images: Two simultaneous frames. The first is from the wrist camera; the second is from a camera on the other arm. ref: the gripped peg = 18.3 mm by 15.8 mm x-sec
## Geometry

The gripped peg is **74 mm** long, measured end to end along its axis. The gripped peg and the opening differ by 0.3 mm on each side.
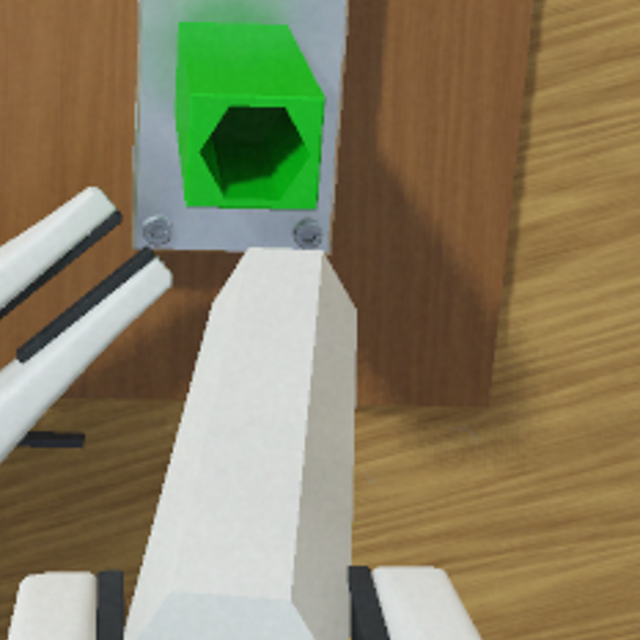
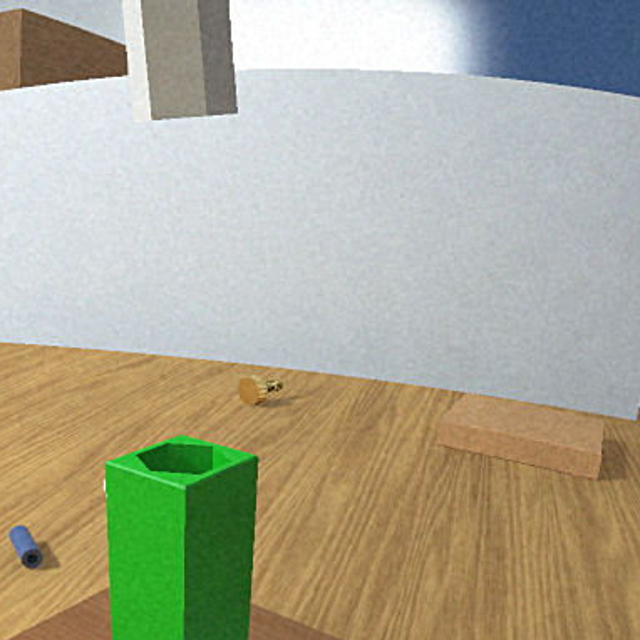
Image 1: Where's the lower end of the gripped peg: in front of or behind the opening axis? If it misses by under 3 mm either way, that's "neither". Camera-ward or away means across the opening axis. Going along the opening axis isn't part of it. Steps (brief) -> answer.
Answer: Image 1: leading end at (284, 307), opening at (254, 153)
Image 2: leading end at (185, 117), opening at (182, 457)
Let g be the gap along the axis, d the offset away from image 1's camera, and s the offset to the right in image 1
s ≈ -1.9 mm
In image 1 it looks 19.8 mm out along the axis: 0.3 g + 0.95 d + 0.01 s = 19.8
In image 2 it looks 59.7 mm out along the axis: 0.94 g - 0.13 d + 0.32 s = 59.7
Solving: g = 64.2 mm, d = 0.6 mm
So: neither
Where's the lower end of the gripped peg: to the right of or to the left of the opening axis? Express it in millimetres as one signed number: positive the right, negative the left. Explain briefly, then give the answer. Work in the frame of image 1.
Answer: Leading end at (284, 307), opening at (254, 153)
Gap along the axis ≈ 64.2 mm
Pushed straight in, it lands at (244, 158)
Its miss has a component of 11.2 px to the left
Scale that way ≈ 5.91 px/mm
Offset = 11.2 / 5.91 = 1.9 mm
So: -1.9
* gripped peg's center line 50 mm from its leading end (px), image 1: (253, 517)
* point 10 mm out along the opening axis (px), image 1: (260, 171)
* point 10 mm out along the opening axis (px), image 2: (183, 408)
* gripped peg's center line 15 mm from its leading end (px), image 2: (178, 35)
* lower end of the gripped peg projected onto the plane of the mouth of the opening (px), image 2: (180, 461)
